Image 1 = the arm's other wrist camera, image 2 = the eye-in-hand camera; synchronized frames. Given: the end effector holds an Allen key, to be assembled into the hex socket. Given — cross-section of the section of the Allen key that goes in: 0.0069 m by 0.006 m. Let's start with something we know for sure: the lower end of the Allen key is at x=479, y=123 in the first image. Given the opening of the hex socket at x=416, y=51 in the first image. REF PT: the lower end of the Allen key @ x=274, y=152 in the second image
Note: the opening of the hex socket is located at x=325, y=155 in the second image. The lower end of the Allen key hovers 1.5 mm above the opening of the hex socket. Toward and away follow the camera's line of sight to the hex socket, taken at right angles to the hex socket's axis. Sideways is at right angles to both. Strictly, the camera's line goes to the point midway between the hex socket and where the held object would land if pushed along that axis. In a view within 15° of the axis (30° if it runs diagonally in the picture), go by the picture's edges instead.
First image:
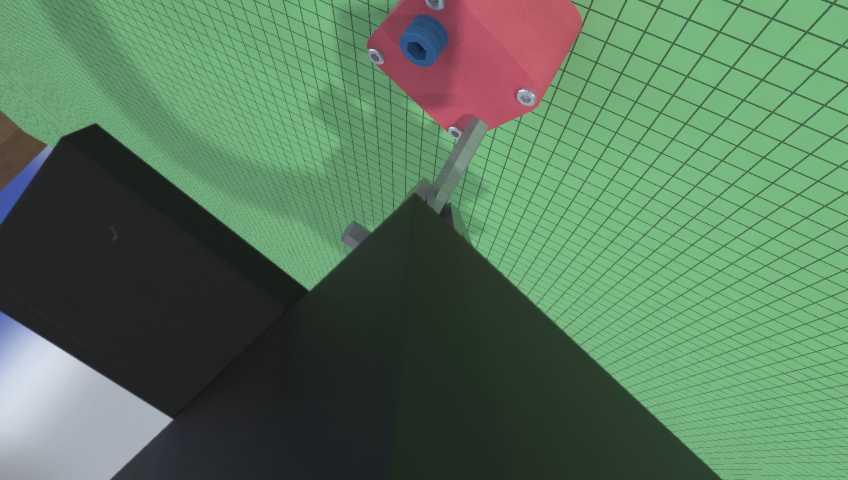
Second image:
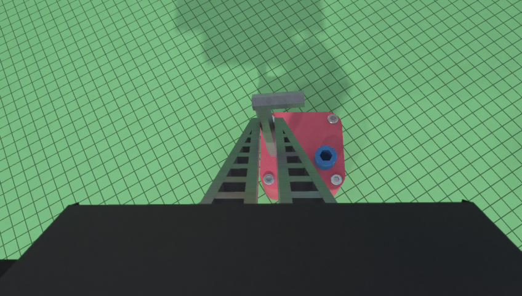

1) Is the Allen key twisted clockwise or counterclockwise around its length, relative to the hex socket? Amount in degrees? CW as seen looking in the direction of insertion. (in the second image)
2° counterclockwise
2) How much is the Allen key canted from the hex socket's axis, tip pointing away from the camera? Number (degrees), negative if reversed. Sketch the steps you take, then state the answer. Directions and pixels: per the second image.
Tip at x=274, y=152
50 mm back along its center line: x=261, y=104
If it were straight, that would be at x=269, y=112
The difference has a component of 7.7 px away from the camera
At about 2.13 px/mm, that's 7.7 / 2.13 = 3.6 mm
Its rear end leans asin(3.6 / 50) = 4° that way, so its tip points toward the camera
So: -4
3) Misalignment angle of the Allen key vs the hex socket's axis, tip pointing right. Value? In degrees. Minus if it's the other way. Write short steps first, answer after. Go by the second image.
Tip at x=274, y=152
50 mm back along its center line: x=261, y=104
If it were straight, that would be at x=269, y=112
The difference has a component of 8.9 px left
At about 2.33 px/mm, that's 8.9 / 2.33 = 3.8 mm
Its rear end leans asin(3.8 / 50) = 4° that way, so its tip points right
So: 4
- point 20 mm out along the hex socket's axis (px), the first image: x=381, y=98
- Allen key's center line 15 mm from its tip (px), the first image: x=458, y=161
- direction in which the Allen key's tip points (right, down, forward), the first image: [0.47, -0.84, 0.28]
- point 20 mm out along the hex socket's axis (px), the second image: x=330, y=142
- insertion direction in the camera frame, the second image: [0.08, 0.34, 0.94]
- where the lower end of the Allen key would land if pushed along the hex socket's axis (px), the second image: x=274, y=152
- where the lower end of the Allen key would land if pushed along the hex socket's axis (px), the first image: x=481, y=120
